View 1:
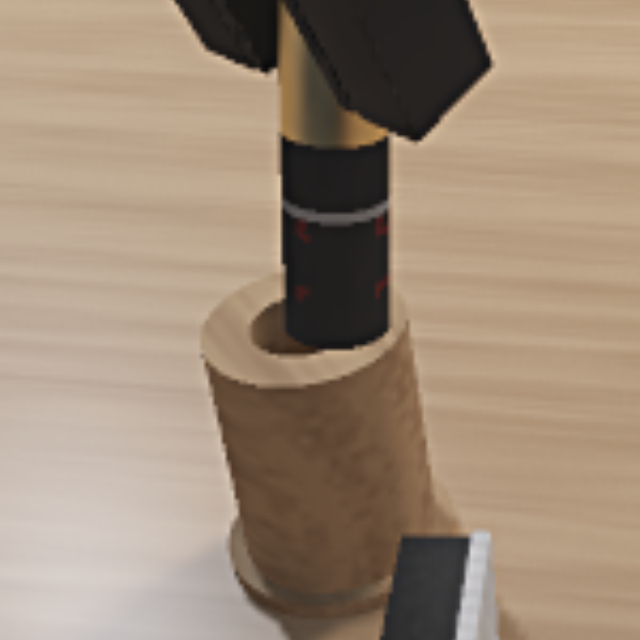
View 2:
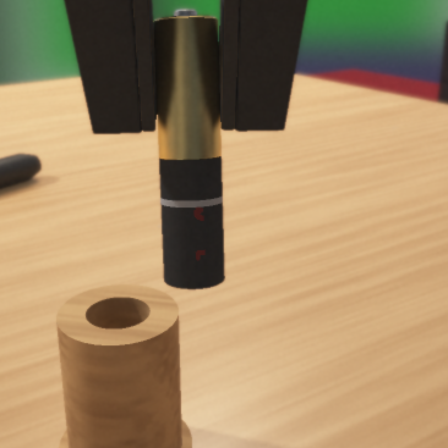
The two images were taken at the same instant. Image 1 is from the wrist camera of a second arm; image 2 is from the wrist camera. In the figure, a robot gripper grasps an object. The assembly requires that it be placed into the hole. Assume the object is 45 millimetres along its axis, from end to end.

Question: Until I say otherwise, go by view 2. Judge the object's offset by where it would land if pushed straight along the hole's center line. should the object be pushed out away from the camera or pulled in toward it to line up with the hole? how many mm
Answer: pushed out away from the camera, 6.5 mm

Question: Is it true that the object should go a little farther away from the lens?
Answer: Yes

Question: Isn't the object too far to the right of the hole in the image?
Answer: Yes

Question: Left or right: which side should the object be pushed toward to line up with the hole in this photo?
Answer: left

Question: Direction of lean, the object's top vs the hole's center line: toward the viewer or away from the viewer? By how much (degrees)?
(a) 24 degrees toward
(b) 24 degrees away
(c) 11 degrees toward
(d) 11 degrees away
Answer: d

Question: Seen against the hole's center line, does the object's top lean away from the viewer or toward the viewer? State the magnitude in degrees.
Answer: 11 degrees away
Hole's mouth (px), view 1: (304, 324)
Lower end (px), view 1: (337, 328)
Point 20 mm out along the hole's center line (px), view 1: (275, 167)
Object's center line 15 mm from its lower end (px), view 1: (336, 191)
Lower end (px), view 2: (194, 281)
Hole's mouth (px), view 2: (117, 312)
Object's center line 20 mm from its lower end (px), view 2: (190, 165)
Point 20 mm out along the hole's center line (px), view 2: (111, 211)
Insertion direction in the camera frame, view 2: [0.02, 0.94, 0.33]
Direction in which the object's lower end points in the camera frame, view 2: [0.04, 0.99, 0.16]
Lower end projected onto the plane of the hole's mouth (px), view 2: (195, 327)
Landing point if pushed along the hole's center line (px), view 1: (349, 398)
